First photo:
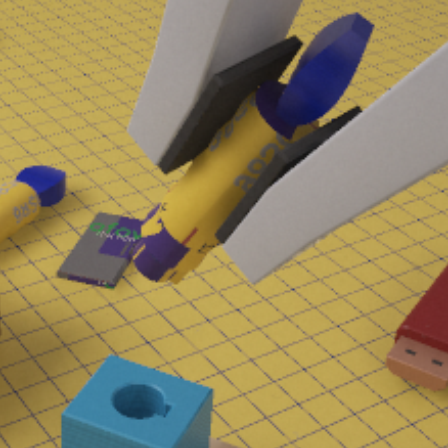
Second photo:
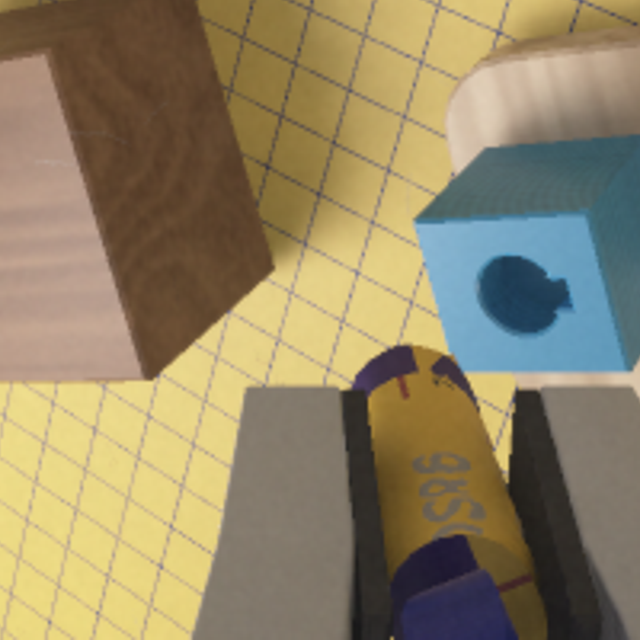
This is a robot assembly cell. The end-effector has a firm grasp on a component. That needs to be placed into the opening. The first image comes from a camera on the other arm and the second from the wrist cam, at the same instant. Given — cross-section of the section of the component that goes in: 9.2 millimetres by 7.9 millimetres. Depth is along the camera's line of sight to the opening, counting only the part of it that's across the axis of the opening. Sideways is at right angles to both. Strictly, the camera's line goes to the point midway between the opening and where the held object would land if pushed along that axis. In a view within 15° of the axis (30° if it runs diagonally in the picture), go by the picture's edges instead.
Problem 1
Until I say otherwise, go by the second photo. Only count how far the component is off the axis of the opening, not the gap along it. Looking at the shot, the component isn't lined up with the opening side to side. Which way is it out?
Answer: Left
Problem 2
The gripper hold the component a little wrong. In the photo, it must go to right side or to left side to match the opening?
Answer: Right side
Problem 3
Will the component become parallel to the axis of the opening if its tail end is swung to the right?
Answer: No
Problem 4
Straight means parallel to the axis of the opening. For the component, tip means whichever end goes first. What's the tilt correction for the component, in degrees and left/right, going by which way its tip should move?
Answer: 20° right
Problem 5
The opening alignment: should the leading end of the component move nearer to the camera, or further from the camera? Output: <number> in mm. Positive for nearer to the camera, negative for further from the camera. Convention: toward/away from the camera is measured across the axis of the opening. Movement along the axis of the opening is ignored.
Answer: -2
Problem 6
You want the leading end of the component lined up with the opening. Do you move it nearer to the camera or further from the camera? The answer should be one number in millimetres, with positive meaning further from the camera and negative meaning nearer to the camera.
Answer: 2
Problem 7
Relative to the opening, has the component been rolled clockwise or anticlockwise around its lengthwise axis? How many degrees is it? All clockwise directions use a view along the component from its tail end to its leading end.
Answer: Anticlockwise, 8 degrees
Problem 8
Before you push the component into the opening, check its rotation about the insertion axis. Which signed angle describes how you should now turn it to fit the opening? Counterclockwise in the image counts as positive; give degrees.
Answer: -8°
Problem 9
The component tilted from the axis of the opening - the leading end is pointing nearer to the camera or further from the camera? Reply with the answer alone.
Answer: Further
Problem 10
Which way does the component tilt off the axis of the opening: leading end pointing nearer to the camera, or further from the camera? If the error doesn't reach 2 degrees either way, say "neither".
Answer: Further
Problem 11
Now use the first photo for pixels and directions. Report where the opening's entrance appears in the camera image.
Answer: [138, 399]
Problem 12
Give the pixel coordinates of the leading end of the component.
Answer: [152, 263]
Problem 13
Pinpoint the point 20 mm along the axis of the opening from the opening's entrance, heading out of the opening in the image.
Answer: [141, 307]
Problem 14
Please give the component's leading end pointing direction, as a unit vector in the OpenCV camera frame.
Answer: [-0.49, 0.58, 0.65]
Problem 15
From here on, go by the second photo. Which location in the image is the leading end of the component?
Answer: [406, 383]
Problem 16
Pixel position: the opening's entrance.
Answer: [517, 295]
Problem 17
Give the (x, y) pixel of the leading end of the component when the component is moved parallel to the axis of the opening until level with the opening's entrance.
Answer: [507, 261]
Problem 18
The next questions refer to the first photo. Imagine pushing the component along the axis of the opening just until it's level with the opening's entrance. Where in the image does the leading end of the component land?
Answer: [147, 386]
